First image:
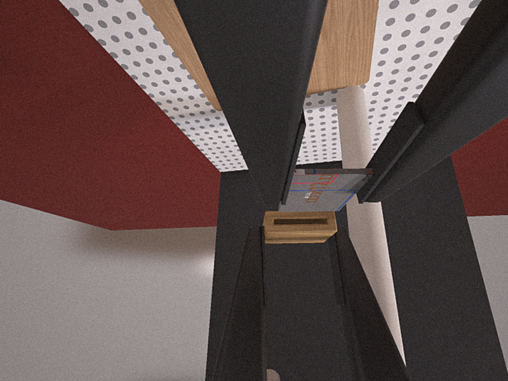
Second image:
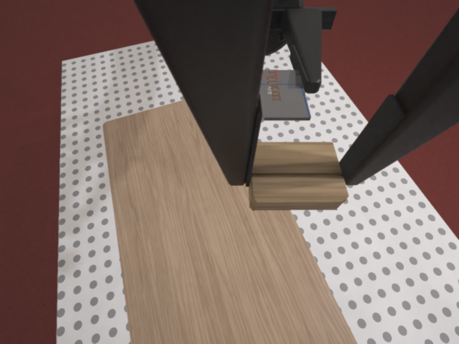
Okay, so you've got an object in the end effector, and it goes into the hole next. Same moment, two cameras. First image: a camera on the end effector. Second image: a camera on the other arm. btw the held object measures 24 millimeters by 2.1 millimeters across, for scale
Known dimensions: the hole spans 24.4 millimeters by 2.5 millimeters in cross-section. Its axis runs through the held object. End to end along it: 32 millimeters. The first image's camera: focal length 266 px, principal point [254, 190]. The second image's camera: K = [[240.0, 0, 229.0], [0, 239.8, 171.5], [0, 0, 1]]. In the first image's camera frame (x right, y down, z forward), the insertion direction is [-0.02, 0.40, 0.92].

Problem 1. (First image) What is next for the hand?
It's lined up and straight, so push it straight in.
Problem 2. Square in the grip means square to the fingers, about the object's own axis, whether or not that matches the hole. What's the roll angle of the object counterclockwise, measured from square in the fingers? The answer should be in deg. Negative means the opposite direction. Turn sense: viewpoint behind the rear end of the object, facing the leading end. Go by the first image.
0.0
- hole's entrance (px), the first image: [301, 221]
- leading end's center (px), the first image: [308, 209]
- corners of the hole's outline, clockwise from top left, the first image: [273, 218], [327, 217], [328, 223], [274, 224]
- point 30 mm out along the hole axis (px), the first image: [317, 195]
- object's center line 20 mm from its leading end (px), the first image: [321, 188]
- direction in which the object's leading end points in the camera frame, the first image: [-0.02, 0.40, 0.92]
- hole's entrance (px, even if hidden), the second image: [287, 149]
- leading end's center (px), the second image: [282, 119]
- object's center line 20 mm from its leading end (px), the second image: [277, 87]
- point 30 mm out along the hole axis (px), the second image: [278, 96]
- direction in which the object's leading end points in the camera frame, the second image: [0.01, 0.86, -0.52]
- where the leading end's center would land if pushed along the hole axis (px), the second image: [287, 149]
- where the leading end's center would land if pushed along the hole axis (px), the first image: [301, 221]
